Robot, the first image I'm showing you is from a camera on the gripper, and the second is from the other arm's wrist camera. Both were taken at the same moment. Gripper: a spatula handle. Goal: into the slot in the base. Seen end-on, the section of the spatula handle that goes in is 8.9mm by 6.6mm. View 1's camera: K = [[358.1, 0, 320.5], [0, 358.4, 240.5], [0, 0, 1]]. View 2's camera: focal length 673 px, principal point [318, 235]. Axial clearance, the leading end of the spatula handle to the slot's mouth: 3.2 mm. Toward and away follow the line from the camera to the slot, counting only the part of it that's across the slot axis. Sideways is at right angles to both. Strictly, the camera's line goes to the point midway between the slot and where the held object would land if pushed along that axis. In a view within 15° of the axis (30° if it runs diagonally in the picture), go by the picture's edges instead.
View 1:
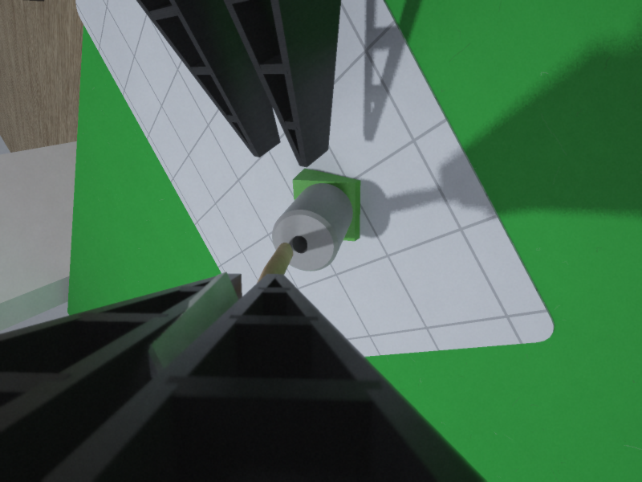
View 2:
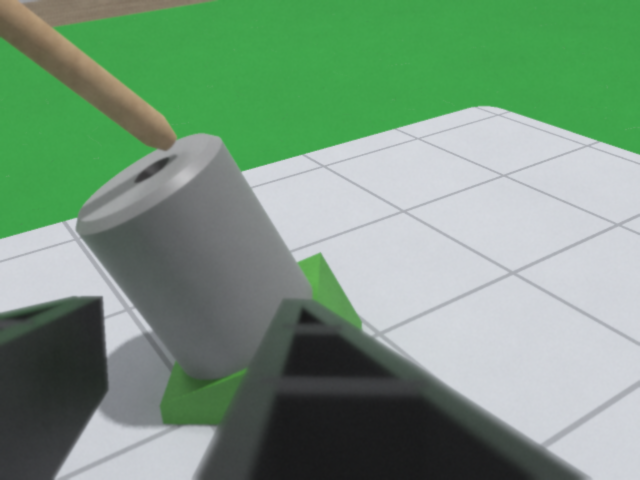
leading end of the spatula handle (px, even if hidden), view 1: [286, 249]
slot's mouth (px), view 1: [299, 244]
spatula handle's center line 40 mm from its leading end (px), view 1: [274, 271]
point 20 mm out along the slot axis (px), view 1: [286, 264]
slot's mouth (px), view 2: [152, 169]
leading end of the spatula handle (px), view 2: [169, 142]
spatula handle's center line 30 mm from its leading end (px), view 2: [42, 44]
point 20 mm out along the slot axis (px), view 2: [94, 85]
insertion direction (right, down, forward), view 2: [0.46, 0.78, 0.42]
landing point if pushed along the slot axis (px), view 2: [177, 154]
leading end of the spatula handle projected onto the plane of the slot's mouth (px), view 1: [289, 246]
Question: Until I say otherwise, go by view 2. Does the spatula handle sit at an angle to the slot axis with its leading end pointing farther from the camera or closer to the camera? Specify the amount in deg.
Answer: farther, 9.7 degrees
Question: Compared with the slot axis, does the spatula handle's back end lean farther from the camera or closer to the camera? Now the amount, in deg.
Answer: closer, 9.7 degrees
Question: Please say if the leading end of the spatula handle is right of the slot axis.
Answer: yes
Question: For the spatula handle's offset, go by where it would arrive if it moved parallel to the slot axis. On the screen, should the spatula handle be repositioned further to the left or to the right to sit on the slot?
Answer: It should be repositioned further to the left.
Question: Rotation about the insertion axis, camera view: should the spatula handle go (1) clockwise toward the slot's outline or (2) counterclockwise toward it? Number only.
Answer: 1
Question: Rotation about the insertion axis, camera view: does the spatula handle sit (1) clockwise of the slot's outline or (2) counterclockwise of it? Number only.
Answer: 2
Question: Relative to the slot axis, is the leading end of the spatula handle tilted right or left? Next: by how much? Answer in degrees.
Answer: right, 18.7 degrees
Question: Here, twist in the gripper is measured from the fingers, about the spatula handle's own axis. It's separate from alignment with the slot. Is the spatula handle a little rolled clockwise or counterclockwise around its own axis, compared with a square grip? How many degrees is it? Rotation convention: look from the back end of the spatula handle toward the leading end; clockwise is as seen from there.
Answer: counterclockwise, 20.4 degrees
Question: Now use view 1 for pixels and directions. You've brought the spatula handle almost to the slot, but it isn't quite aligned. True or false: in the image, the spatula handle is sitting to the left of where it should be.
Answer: True
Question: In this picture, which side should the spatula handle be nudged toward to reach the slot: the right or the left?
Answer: It should be nudged toward the right.
